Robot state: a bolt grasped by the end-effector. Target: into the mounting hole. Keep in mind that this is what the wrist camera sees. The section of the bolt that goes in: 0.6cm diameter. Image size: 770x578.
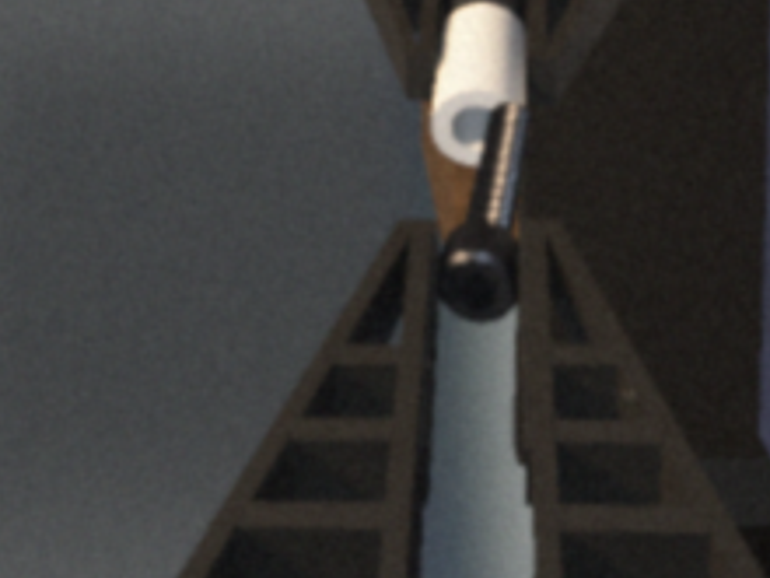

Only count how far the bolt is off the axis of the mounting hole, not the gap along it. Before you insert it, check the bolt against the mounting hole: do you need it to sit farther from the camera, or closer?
Farther
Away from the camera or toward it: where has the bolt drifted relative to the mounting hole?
Toward it
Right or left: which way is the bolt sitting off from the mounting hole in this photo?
right
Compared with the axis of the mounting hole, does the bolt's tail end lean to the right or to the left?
left
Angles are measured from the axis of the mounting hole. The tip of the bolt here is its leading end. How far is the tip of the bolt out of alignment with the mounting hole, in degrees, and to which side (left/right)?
5 degrees, right
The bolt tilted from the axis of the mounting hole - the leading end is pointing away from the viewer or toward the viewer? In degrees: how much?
away, 5 deg
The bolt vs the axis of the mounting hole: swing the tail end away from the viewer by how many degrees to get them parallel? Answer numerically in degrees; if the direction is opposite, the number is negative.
+5
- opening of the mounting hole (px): (477, 128)
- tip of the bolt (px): (510, 119)
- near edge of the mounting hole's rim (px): (478, 105)
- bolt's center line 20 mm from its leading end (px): (491, 214)
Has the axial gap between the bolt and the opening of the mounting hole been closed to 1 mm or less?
yes
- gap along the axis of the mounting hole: 0.5 mm
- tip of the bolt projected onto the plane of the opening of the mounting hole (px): (510, 117)
